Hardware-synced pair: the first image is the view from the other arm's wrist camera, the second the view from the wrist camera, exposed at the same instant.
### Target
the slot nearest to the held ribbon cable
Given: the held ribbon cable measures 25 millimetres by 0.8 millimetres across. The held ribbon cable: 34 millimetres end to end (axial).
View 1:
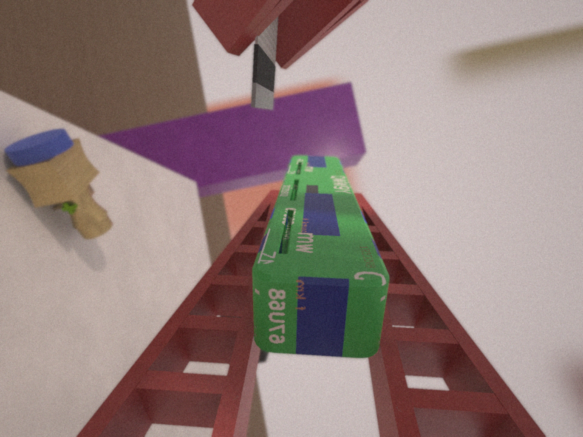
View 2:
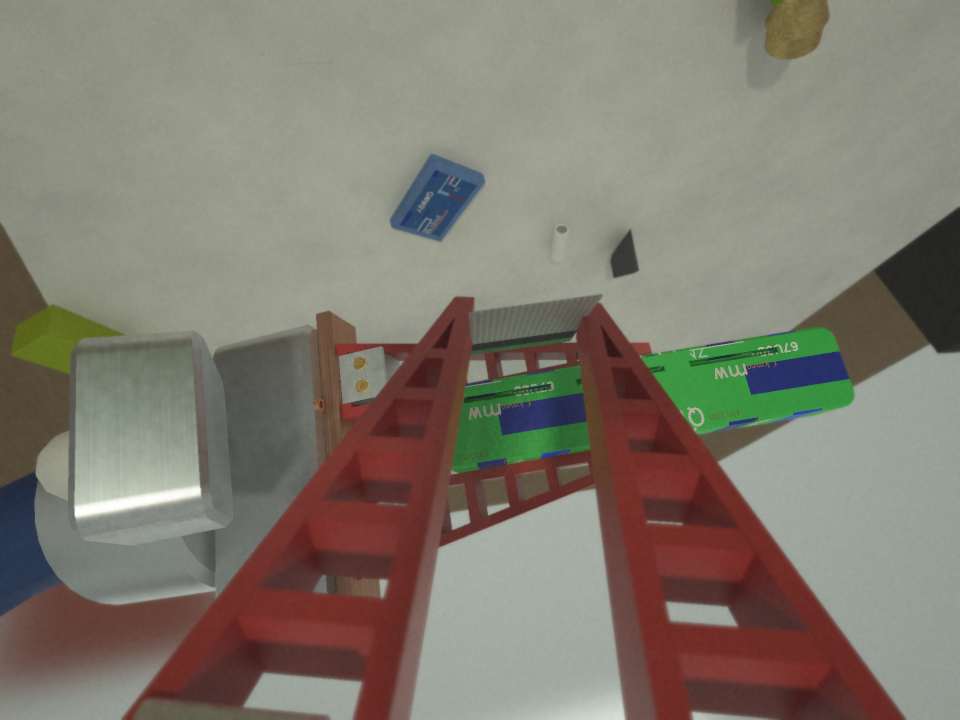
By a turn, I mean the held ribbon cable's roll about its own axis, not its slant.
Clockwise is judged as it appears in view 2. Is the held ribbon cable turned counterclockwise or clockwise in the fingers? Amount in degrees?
12° counterclockwise

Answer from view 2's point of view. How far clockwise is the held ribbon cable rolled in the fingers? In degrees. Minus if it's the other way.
-12

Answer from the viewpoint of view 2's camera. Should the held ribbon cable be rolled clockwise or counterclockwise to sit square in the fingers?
clockwise
